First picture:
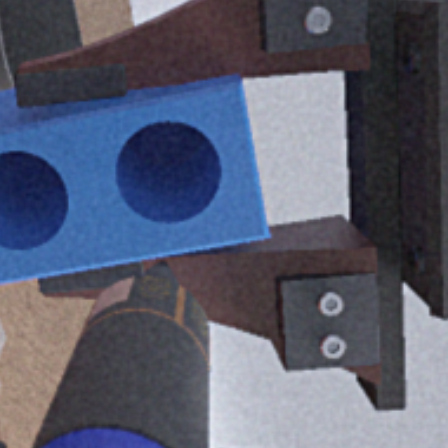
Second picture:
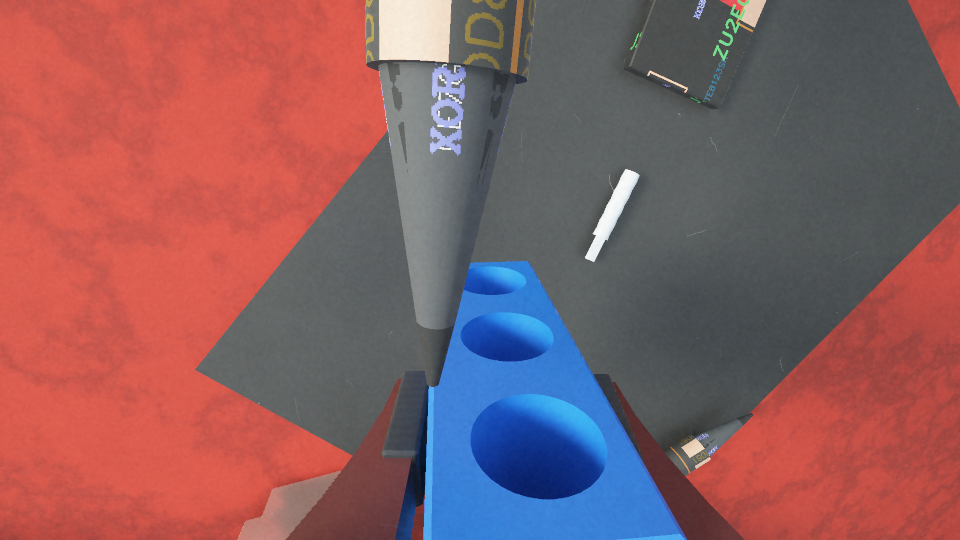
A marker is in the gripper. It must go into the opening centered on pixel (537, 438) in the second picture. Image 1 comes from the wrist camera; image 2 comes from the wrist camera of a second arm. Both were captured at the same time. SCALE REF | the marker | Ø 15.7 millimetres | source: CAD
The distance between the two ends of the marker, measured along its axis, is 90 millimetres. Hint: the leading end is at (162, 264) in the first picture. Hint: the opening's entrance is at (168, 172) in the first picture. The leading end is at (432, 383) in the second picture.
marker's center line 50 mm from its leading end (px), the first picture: (138, 377)
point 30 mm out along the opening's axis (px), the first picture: (171, 223)
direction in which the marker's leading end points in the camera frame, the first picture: [0.18, -0.18, 0.97]
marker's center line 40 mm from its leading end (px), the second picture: (450, 29)
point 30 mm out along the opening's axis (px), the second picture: (554, 213)
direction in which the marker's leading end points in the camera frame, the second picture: [-0.08, 0.94, 0.33]
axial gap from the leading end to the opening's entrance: 7.0 mm
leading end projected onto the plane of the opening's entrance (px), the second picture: (435, 425)
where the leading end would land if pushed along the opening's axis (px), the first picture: (162, 251)
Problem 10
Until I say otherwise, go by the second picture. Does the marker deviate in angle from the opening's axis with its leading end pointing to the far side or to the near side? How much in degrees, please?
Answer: near side, 3.3°
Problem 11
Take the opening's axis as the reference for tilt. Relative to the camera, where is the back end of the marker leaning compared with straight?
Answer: Away from the camera
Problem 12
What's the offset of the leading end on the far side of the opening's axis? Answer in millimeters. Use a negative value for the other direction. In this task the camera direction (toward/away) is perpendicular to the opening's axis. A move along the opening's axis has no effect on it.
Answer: 2.0
